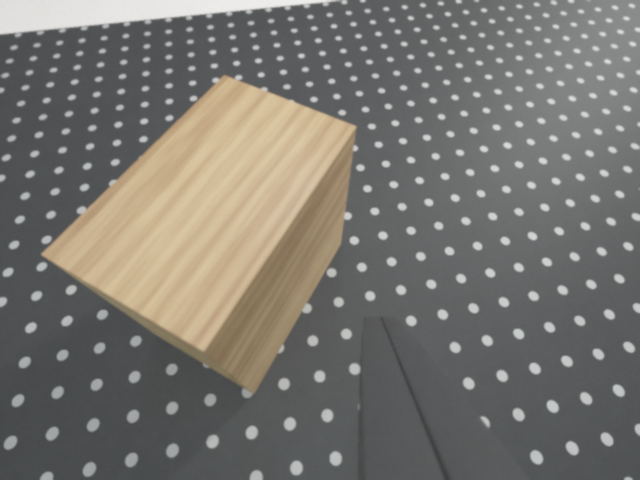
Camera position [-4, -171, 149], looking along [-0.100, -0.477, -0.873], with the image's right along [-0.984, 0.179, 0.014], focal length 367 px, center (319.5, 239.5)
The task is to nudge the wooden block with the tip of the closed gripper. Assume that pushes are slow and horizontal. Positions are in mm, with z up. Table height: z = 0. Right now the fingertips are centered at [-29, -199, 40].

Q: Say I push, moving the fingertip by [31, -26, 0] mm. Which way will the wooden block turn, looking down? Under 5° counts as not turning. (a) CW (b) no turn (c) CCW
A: b

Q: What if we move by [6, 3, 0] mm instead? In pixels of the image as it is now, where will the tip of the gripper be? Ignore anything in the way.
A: [364, 337]

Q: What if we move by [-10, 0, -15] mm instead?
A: [399, 330]

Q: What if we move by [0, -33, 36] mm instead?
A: [368, 156]
